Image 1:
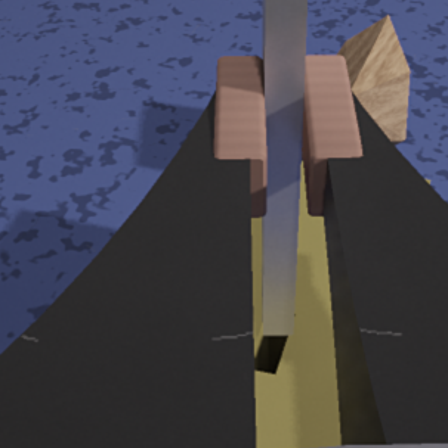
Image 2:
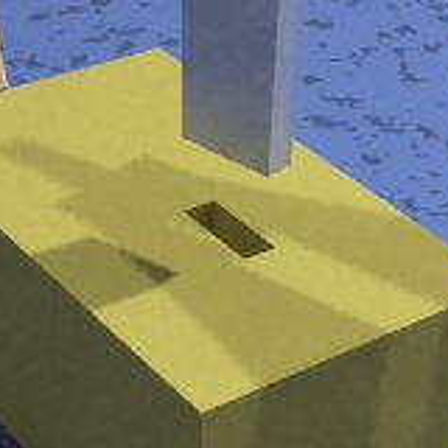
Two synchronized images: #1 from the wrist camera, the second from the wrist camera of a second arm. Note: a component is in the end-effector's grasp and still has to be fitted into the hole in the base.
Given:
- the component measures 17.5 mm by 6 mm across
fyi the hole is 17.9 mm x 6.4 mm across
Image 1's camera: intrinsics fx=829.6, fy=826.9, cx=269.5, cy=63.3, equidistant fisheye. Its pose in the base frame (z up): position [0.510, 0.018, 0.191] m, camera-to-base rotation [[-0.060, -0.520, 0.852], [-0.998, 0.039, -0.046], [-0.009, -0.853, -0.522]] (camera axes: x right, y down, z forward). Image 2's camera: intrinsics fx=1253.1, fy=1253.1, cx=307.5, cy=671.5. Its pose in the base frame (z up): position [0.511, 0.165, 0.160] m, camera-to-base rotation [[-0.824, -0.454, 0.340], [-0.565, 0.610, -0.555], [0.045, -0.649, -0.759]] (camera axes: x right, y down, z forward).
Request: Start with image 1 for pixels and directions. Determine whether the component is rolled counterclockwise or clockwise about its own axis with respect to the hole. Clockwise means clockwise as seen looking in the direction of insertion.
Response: counterclockwise
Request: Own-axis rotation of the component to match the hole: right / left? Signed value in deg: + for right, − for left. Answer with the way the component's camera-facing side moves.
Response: -16
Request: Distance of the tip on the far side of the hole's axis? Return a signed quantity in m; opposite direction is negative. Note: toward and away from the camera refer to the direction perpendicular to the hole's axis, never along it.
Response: -0.0005
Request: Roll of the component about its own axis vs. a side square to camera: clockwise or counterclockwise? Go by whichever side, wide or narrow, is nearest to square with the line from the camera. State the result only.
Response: counterclockwise
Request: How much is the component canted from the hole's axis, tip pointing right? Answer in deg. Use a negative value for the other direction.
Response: -1
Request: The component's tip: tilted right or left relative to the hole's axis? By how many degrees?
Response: 1° left
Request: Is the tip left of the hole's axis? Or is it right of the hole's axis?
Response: right
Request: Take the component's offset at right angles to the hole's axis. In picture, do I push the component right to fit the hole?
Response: No
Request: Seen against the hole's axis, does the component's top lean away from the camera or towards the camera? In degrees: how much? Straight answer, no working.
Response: 2° towards
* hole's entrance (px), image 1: (271, 340)
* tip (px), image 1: (276, 302)
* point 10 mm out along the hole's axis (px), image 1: (271, 310)
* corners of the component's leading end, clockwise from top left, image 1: (261, 272), (289, 271), (293, 335), (263, 336)
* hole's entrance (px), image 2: (228, 229)
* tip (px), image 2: (235, 151)
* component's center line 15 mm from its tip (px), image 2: (239, 55)
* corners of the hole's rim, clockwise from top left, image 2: (182, 211), (214, 200), (276, 247), (244, 259)
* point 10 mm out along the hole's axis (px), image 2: (228, 172)
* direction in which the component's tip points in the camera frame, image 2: [-0.08, 0.64, 0.76]
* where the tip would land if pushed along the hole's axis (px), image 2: (235, 227)
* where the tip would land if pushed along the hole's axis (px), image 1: (277, 342)
